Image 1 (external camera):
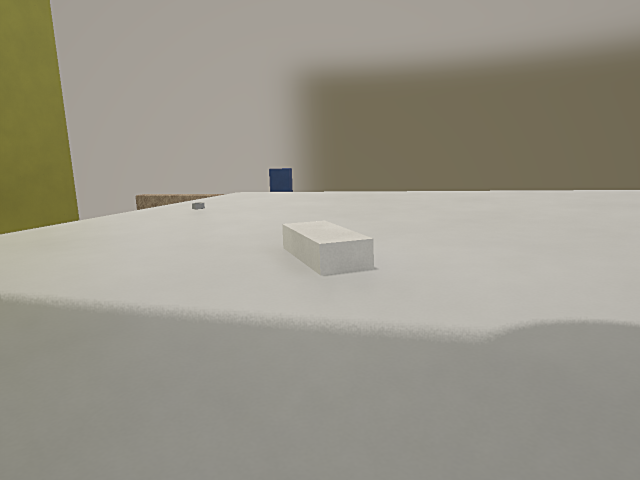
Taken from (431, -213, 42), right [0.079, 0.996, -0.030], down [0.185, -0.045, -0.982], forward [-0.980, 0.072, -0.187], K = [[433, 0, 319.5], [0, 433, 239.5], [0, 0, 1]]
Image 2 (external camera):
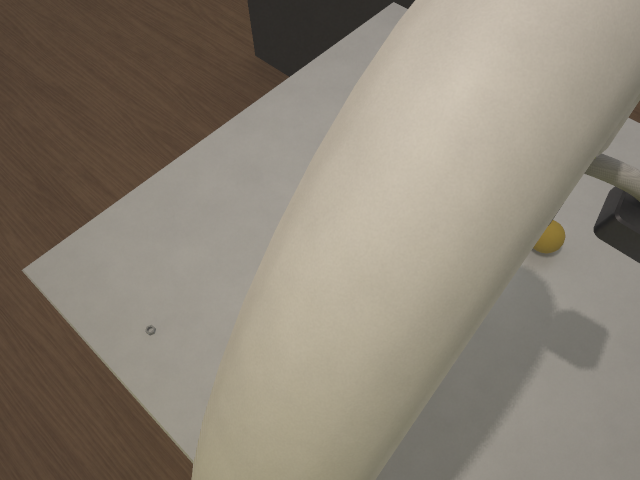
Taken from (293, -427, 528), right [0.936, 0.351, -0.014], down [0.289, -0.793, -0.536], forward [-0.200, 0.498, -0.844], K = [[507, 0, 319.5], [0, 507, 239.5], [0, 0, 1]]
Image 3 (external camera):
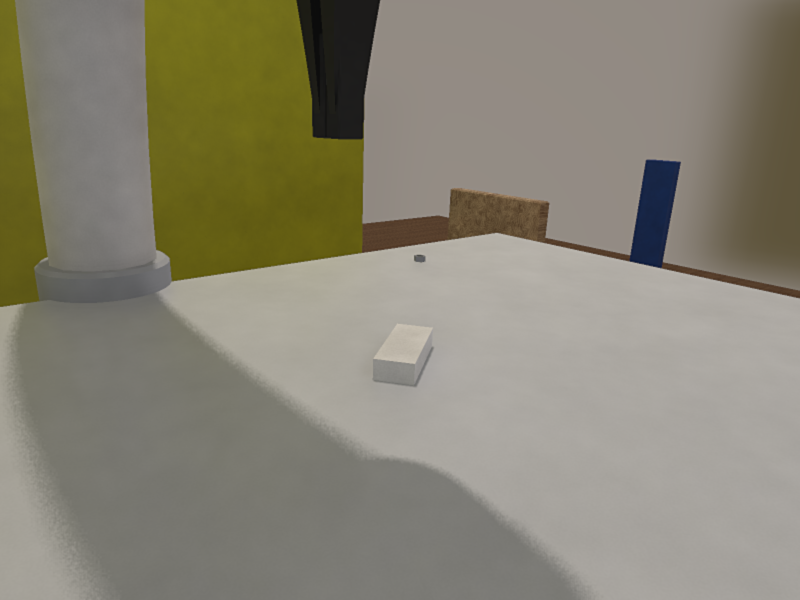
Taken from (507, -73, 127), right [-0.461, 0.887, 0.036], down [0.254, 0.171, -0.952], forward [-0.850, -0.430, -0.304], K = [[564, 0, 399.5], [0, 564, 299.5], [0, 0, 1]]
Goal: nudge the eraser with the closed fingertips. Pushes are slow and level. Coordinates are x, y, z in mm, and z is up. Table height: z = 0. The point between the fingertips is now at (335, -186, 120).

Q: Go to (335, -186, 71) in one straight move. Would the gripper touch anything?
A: No
